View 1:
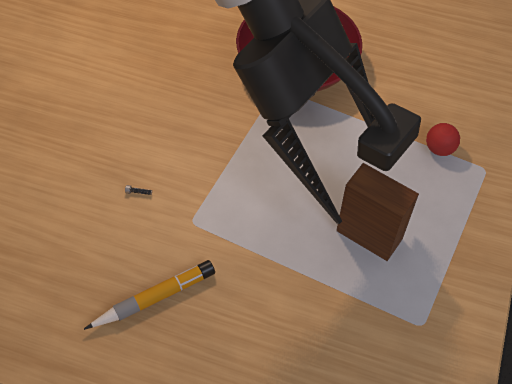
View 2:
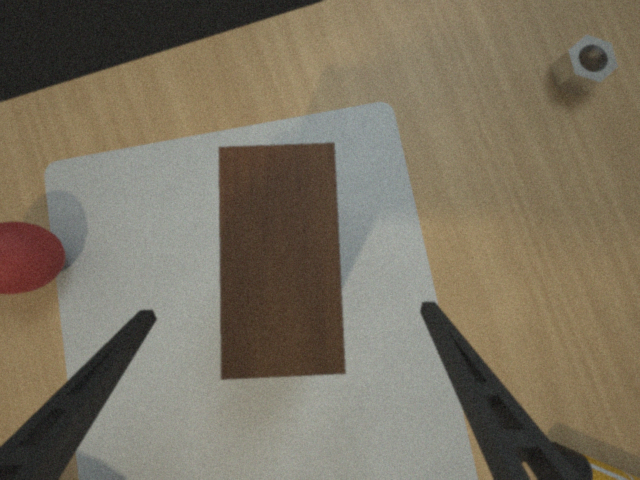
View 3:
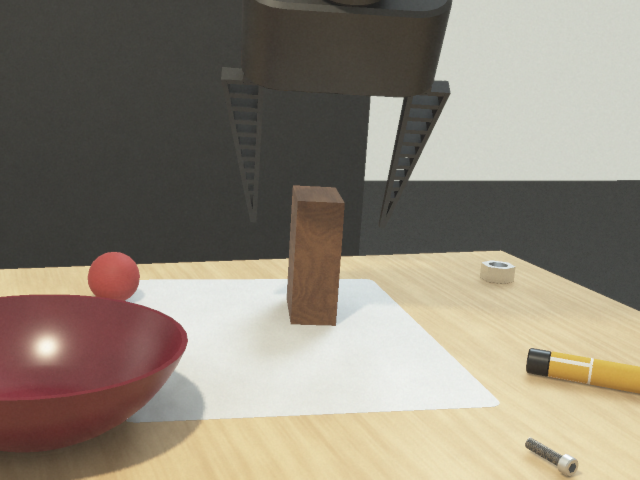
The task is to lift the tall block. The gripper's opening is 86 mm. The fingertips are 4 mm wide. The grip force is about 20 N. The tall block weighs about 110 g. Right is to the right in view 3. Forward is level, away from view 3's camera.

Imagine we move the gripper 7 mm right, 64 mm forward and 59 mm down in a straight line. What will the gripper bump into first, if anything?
Nothing
